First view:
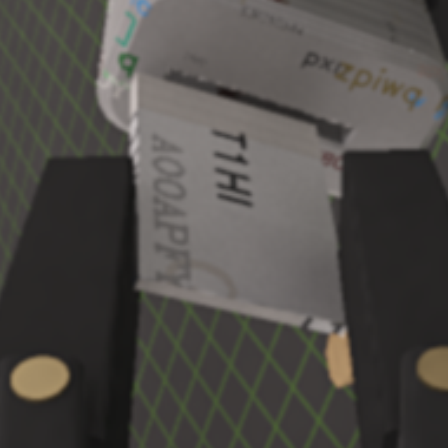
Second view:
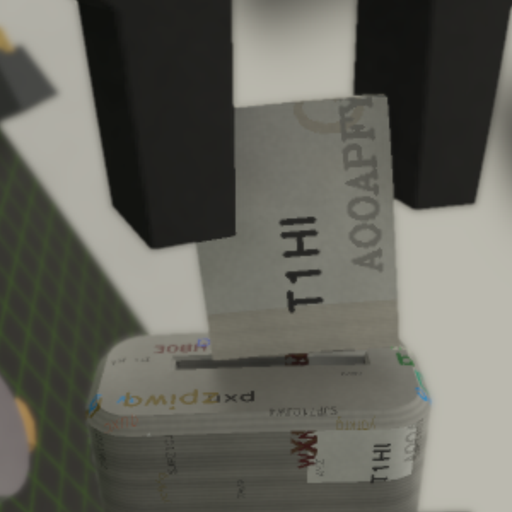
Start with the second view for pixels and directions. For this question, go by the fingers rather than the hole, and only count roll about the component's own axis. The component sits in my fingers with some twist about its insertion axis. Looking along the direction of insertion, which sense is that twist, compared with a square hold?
Clockwise
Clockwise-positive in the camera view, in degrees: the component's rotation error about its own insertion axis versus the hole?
2°
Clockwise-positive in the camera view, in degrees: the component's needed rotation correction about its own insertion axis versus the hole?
-2°
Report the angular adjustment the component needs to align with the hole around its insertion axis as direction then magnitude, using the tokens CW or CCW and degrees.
CCW 2
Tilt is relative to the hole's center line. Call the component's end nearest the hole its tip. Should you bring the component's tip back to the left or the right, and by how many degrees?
The left, 5°
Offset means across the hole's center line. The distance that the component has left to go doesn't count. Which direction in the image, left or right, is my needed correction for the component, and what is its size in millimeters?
Left, 4.7 mm
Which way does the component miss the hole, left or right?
right
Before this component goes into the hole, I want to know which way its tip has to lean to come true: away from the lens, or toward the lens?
Away from the lens
